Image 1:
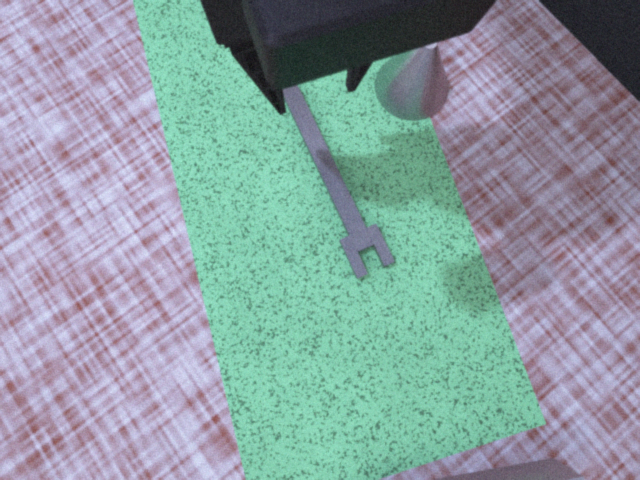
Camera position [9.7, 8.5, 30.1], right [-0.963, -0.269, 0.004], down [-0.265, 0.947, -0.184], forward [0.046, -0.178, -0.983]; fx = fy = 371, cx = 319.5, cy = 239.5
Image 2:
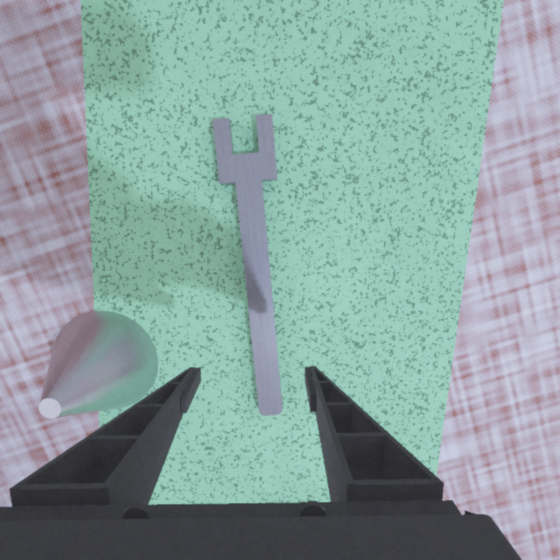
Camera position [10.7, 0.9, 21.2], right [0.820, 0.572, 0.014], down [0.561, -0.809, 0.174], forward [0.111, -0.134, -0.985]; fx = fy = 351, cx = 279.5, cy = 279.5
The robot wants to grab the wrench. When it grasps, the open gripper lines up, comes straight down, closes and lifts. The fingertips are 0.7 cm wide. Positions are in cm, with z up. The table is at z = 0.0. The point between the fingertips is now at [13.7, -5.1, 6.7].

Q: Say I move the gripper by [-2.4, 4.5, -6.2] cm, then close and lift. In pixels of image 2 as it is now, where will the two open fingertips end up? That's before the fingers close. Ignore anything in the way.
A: [231, 246] and [307, 245]

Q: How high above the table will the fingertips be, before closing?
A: 0.5 cm

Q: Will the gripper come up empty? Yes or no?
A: No

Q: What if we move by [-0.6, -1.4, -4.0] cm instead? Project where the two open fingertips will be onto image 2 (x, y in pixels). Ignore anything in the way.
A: [193, 355] and [275, 354]

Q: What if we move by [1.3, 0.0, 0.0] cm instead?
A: [225, 389] and [327, 388]

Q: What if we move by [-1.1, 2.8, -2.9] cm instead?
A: [223, 293] and [312, 293]

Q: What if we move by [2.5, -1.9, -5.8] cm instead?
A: [238, 378] and [311, 377]

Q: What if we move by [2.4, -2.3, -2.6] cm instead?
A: [227, 409] and [312, 408]

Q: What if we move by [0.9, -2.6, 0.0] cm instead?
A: [187, 428] and [287, 427]

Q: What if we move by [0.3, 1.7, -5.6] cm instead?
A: [242, 312] and [318, 312]
